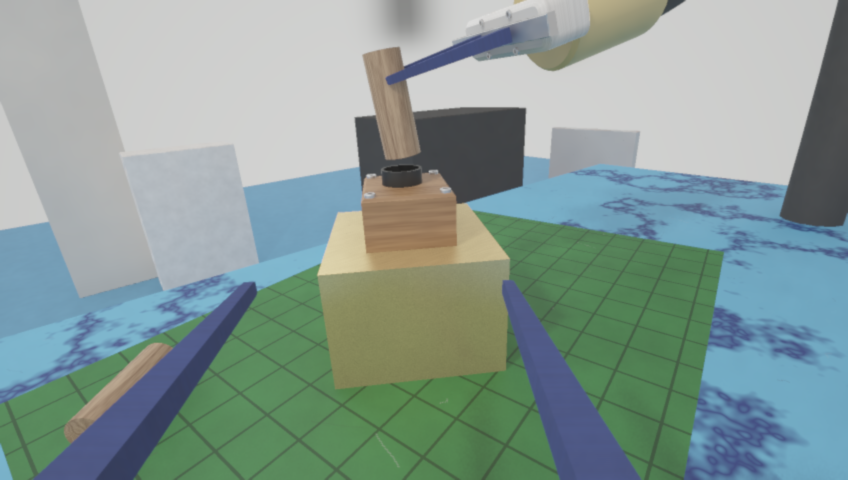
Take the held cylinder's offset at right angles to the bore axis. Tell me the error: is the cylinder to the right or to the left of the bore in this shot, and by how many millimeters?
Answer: To the right, 1.7 millimeters
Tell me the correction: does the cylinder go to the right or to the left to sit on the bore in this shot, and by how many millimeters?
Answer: To the left, 1.7 millimeters
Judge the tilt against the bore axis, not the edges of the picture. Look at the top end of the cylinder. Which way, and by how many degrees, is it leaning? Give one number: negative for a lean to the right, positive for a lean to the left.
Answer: +8°
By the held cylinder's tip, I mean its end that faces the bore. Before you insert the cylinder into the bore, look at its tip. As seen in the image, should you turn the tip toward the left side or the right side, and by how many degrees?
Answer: The left side, 8 degrees
